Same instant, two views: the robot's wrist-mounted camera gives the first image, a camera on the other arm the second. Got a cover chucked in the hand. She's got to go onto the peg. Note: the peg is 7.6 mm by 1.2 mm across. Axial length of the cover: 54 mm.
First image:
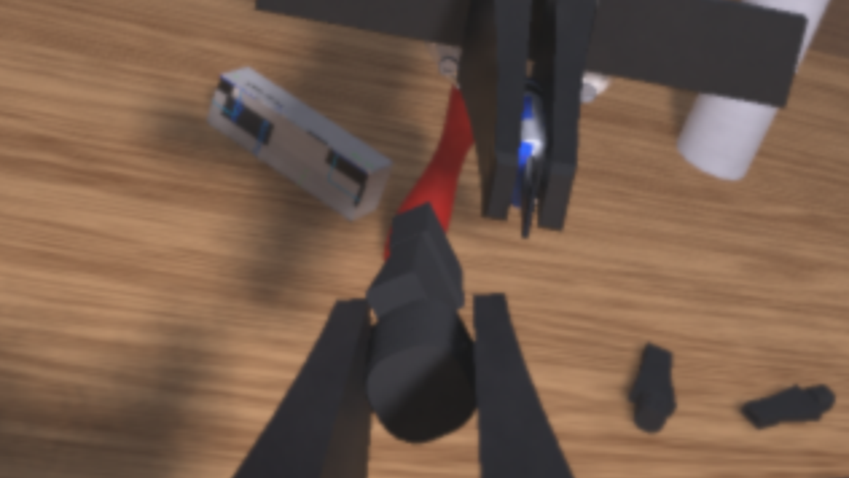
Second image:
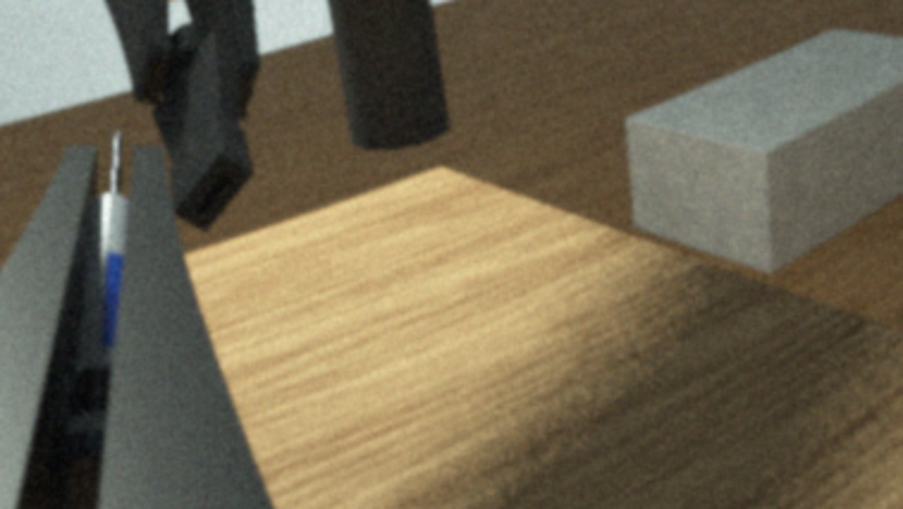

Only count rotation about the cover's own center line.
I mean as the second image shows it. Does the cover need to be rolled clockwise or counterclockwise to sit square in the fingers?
Counterclockwise
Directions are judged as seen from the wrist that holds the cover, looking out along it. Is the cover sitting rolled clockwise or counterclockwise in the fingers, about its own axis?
Counterclockwise
